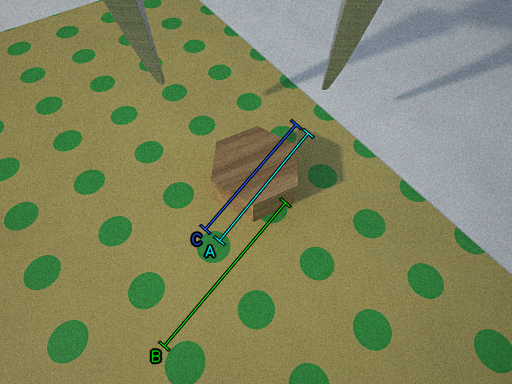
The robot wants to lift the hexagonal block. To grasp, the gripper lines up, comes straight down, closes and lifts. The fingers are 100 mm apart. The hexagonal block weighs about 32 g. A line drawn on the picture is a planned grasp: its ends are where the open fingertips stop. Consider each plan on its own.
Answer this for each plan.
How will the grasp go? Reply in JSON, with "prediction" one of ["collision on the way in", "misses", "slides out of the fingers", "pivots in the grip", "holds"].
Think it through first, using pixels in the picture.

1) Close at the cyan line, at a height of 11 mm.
Open fingertips: [219, 240] and [308, 133]
Way in: clear.
The fingers overlap it by 12 mm from their tips.
Width at the pads: 51 mm
Once gripped, the pads press on it head-on.
Weight: about 32 g
Center of mass: [255, 172], 10 mm horizontally from the middle of where it's gripped
The pads can hold that.
Answer: {"prediction": "holds"}

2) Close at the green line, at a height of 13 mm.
Open fingertips: [164, 346] and [285, 202]
Way in: a finger hits the hexagonal block at [287, 189].
Answer: {"prediction": "collision on the way in"}
